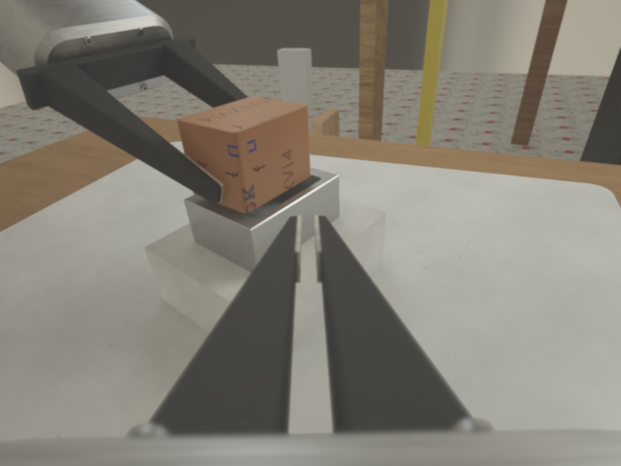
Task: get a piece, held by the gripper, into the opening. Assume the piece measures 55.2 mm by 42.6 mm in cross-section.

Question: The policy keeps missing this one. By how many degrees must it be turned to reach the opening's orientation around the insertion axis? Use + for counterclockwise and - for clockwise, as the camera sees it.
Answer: -3°
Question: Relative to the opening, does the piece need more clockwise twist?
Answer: Yes.
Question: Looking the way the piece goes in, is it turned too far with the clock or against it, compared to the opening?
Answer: Against it
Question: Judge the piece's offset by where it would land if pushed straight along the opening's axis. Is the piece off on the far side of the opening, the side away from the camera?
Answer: No
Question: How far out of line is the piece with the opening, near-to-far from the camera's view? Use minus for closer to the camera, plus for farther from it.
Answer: -2.0 mm
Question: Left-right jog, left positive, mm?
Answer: -5.6 mm
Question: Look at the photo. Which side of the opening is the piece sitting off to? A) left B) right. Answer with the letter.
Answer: A
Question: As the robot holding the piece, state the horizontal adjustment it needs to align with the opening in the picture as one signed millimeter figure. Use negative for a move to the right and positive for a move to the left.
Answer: -5.6 mm
